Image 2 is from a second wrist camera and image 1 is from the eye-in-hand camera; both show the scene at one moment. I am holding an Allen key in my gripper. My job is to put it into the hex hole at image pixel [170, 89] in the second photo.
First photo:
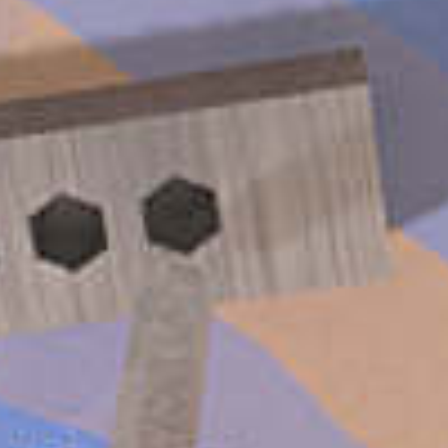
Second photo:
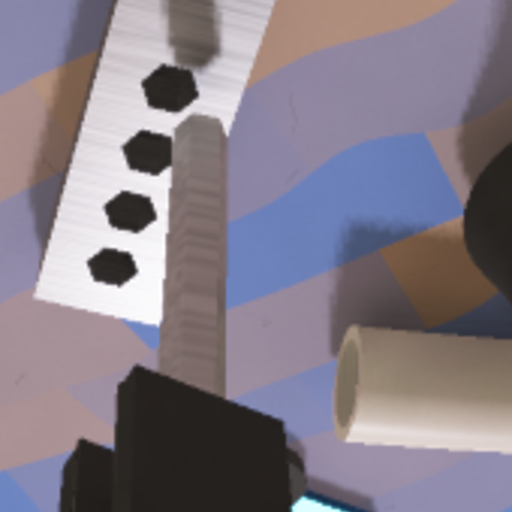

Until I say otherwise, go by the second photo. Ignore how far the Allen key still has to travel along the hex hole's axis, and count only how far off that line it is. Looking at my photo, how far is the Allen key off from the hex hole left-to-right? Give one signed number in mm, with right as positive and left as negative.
+3.9 mm
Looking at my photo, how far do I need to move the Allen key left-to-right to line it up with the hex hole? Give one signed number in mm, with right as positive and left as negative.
-3.9 mm
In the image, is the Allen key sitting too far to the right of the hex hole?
Yes
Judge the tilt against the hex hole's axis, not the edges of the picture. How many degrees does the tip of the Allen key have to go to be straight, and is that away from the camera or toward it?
3.6°, away from the camera
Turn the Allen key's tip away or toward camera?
away
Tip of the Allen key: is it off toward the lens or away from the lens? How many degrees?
Toward the lens, 3.6°
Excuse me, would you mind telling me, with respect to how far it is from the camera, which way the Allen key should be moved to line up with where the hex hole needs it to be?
Nearer the camera
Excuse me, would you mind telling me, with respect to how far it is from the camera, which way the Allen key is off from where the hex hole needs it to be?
Too far from the camera
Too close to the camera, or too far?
Too far.
